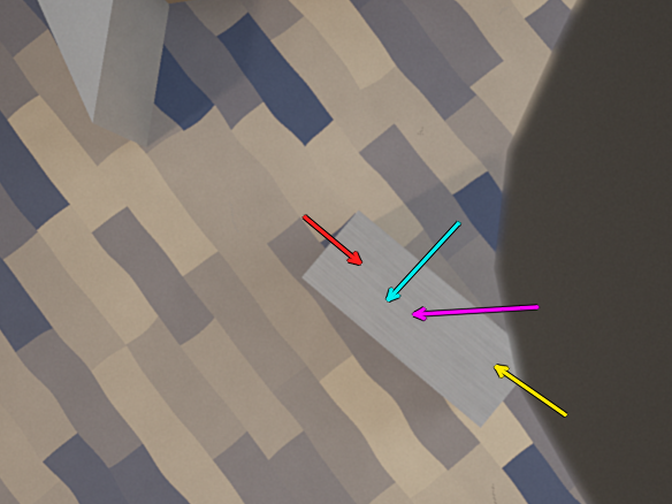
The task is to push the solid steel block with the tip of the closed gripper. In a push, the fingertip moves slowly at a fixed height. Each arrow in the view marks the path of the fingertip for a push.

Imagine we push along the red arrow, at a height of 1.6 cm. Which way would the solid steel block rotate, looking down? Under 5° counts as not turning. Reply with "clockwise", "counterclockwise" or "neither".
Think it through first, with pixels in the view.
The push goes from (304, 217) to (359, 262).
In the view, it goes mostly right.
The center of mass is at (421, 314).
The push's line passes through the center of mass.
Pushing right, through the center of mass, slides it with almost no turn.
Answer: neither
